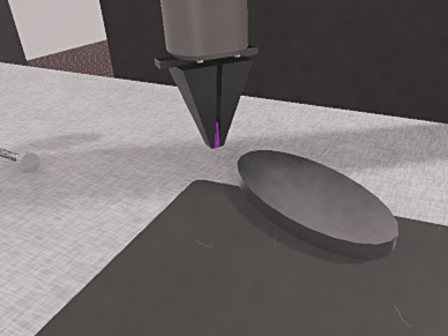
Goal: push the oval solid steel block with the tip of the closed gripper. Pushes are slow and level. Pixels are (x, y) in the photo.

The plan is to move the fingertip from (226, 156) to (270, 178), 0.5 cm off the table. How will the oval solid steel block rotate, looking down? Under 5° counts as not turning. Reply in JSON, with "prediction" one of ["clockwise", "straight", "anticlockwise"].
{"prediction": "straight"}
